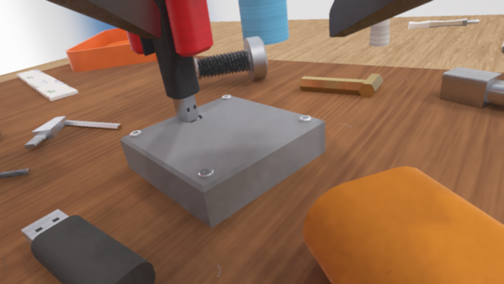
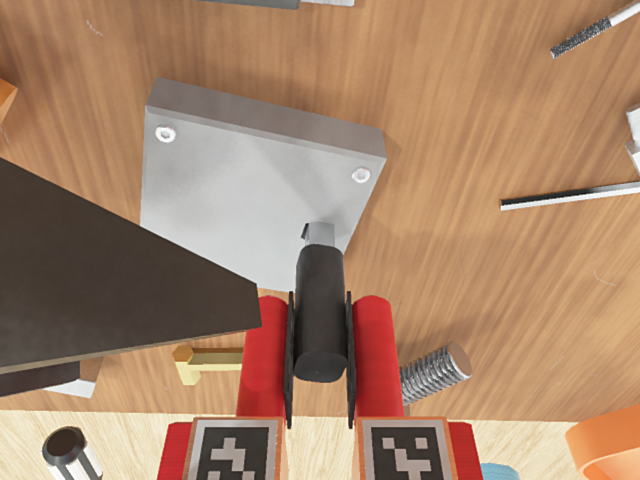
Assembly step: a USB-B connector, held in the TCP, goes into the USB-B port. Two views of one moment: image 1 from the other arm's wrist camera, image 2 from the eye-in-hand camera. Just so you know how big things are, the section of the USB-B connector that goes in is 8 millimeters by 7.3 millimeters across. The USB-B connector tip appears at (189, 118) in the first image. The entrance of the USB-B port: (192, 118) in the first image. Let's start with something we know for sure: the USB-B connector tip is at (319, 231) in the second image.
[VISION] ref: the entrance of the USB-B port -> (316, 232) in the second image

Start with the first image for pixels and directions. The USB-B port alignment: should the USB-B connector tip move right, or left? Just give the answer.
right
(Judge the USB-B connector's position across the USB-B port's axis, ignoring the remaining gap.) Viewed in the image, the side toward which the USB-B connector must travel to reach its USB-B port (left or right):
Right
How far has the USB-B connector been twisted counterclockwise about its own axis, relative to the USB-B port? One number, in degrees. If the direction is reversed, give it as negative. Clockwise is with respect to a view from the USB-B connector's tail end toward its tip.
2
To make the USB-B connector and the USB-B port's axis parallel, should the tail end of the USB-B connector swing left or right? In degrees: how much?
1° right
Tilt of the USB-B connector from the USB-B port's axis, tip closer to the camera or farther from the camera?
farther
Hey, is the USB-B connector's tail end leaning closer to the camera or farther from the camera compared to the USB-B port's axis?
closer
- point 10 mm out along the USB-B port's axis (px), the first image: (187, 97)
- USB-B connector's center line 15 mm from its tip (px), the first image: (182, 87)
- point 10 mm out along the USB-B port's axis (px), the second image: (316, 257)
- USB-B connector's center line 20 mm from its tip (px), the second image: (319, 281)
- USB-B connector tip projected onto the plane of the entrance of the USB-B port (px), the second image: (319, 230)
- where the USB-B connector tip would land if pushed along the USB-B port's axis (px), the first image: (189, 118)
